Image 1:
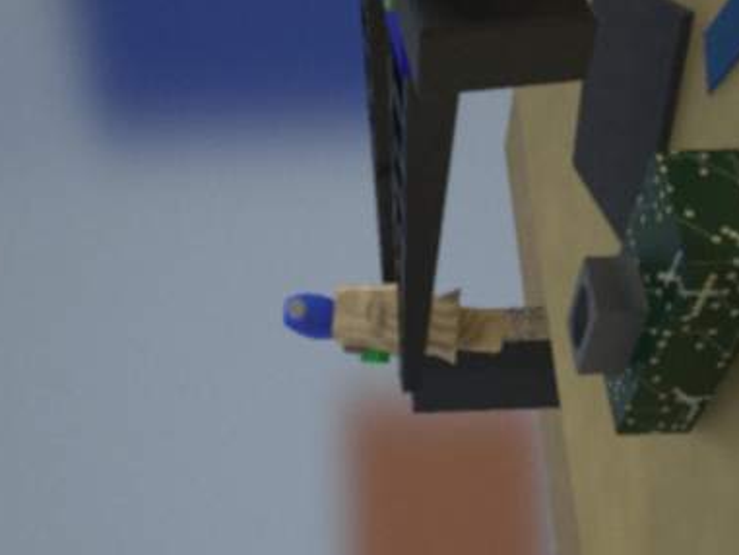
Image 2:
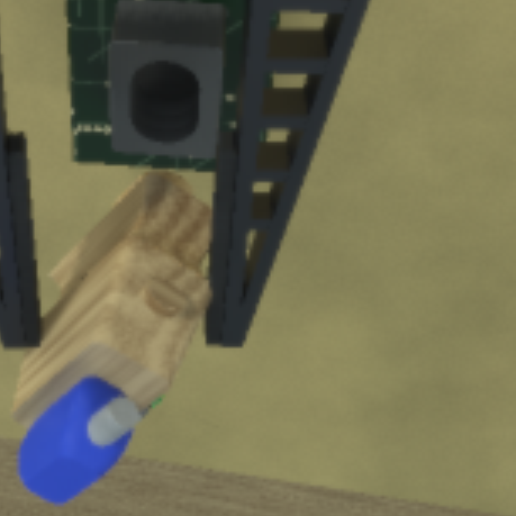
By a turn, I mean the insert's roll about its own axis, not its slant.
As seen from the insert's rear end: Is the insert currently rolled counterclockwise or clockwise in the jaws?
clockwise
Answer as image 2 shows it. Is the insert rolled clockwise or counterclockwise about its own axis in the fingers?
clockwise
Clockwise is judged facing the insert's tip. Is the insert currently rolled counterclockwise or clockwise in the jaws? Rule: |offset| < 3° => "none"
counterclockwise
